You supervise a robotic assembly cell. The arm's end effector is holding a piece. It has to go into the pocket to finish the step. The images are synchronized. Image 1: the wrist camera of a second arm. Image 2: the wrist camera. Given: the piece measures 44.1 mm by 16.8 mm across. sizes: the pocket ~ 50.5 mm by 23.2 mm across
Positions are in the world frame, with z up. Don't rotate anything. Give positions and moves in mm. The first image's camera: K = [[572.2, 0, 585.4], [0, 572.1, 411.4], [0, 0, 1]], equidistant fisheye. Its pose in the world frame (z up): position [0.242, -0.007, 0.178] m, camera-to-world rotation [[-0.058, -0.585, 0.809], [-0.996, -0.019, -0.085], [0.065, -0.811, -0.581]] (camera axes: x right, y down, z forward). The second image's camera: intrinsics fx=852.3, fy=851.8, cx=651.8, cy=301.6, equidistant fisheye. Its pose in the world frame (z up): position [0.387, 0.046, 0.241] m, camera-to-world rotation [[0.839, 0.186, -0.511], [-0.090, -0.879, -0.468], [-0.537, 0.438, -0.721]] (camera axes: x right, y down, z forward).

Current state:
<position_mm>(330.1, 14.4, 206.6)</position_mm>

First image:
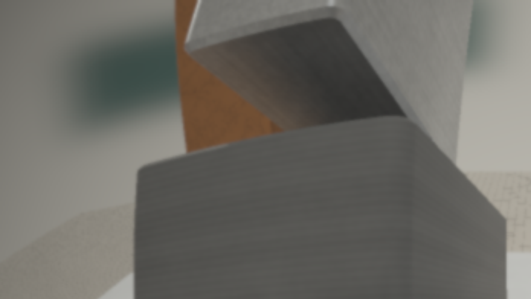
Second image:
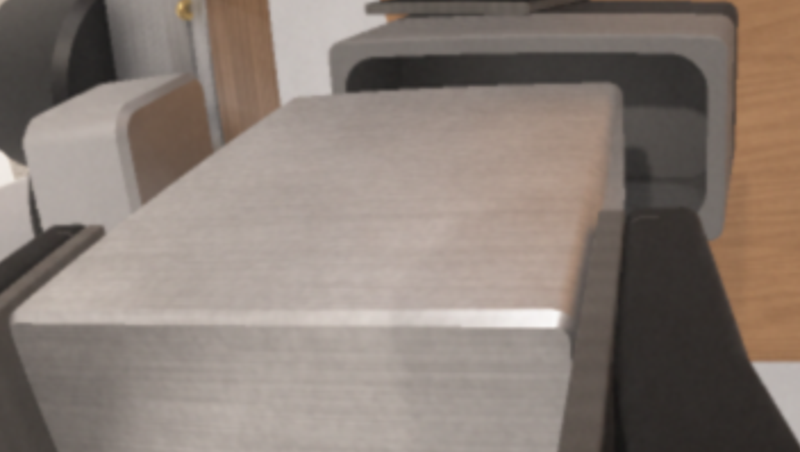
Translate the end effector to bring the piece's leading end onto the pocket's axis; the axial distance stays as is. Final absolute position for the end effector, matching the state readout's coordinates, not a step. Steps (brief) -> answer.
Now at (330.1, 14.4, 206.6)
Move by (6.2, -0.9, -2.9)
x: 330.1 + 6.2 = 336.3
y: 14.4 - 0.9 = 13.5
z: 206.6 - 2.9 = 203.7
=> (336.3, 13.5, 203.7)
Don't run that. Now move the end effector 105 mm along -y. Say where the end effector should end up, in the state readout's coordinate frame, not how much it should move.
(330.1, -90.6, 206.6)
